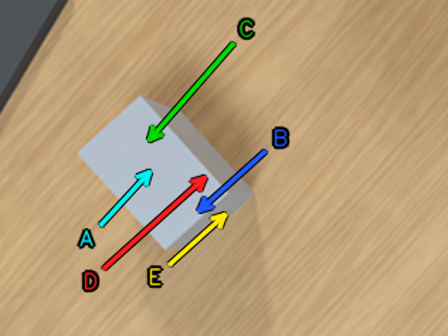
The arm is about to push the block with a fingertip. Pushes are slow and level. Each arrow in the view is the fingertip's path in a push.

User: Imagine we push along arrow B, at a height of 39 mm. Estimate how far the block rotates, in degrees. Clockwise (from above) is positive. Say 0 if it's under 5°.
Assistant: 36
